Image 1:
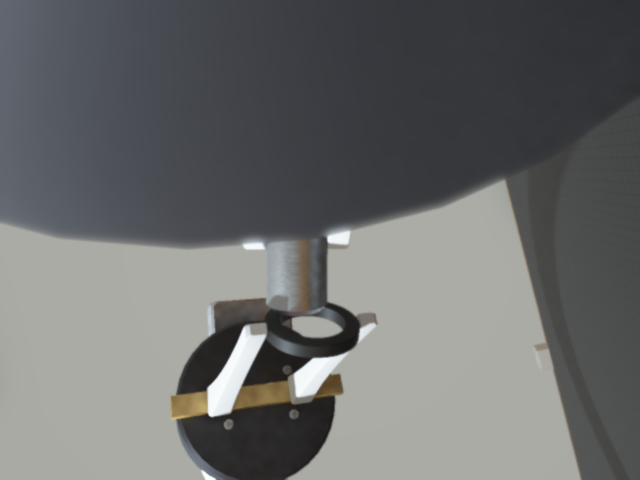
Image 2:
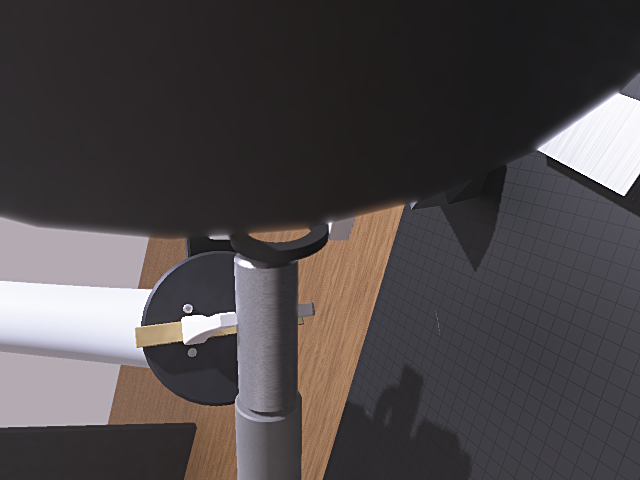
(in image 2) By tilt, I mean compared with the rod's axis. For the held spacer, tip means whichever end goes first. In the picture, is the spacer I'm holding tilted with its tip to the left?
No
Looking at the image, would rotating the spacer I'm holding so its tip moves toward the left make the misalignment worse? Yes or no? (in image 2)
No
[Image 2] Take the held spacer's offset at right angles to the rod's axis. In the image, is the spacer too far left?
No
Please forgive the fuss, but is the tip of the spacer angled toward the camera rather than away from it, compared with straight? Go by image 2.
No
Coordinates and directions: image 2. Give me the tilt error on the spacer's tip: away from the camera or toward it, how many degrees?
Away from the camera, 11°
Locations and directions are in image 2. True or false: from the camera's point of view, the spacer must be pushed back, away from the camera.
False
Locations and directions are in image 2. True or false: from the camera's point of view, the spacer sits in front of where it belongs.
False
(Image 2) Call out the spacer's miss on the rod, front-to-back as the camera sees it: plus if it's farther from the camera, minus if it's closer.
+4 mm
